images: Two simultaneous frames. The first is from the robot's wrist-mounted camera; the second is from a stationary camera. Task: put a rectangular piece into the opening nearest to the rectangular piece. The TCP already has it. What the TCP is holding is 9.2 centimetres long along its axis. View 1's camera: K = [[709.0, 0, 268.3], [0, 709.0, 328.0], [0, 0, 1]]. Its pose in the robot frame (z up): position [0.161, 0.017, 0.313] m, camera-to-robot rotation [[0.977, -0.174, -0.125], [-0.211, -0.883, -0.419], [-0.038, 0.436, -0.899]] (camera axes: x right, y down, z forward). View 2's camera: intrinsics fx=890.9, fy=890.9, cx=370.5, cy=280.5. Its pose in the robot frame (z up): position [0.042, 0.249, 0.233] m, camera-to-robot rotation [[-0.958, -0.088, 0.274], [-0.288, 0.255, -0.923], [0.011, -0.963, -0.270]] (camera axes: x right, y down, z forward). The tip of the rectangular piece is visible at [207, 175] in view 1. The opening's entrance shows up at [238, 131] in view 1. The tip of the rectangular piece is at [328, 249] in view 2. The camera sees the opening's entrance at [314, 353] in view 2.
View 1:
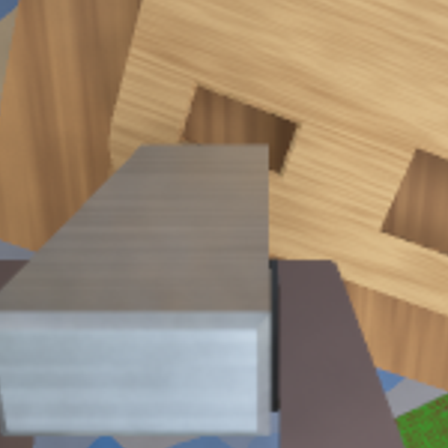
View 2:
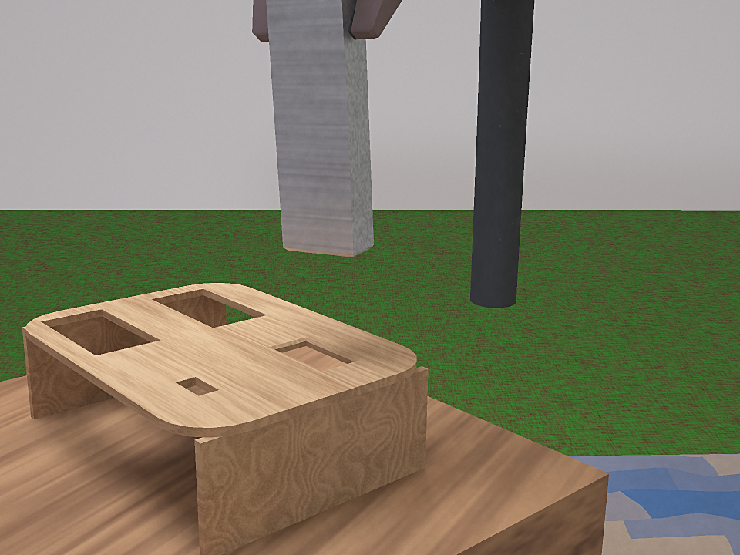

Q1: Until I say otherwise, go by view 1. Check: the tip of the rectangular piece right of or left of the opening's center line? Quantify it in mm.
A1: 4.1 mm left

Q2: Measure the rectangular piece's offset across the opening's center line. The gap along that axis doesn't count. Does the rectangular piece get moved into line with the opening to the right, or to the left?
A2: right

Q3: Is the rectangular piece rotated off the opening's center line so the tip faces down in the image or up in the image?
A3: Down

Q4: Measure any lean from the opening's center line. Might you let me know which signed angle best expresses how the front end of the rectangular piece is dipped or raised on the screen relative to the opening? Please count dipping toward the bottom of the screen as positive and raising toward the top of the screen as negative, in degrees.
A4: +2°
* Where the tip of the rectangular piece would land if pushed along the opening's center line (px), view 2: [328, 353]
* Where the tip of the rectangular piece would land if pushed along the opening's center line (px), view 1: [223, 142]

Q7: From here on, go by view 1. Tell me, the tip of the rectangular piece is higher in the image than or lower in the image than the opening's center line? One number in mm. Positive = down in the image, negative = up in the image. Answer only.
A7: 2.6

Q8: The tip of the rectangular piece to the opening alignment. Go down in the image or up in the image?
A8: Up
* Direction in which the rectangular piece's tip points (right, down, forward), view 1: [0.00, -0.41, 0.91]

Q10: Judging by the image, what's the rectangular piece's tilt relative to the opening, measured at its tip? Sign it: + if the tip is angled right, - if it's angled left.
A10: -2°

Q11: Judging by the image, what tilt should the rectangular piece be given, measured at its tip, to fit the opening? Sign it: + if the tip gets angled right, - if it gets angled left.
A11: 2°

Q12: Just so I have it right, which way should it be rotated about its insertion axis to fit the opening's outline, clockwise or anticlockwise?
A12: Clockwise
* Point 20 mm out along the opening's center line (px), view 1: [232, 147]
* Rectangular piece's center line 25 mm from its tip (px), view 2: [324, 172]
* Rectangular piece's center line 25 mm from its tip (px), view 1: [195, 204]
